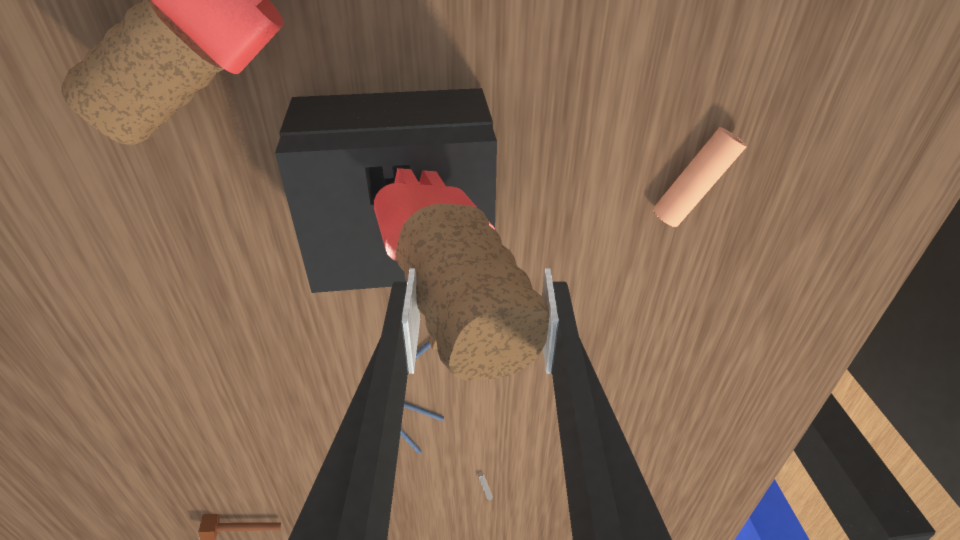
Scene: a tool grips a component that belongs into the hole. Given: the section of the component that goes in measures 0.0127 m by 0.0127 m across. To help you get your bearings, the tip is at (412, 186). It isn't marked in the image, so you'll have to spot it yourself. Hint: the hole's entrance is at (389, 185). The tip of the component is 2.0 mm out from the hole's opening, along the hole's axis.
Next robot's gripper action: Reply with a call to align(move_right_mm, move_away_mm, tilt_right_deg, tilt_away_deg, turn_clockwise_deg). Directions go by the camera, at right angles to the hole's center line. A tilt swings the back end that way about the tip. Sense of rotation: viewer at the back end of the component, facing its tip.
align(-7.0, 0.7, -15, 0, -17)

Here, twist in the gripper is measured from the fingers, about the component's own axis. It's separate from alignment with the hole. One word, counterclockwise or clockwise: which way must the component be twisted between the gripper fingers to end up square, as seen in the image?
counterclockwise

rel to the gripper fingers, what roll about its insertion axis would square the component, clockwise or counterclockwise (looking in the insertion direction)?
counterclockwise
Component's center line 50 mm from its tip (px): (469, 287)
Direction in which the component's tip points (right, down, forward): [-0.37, -0.61, 0.70]
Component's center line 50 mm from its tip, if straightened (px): (417, 293)
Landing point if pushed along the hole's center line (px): (412, 183)
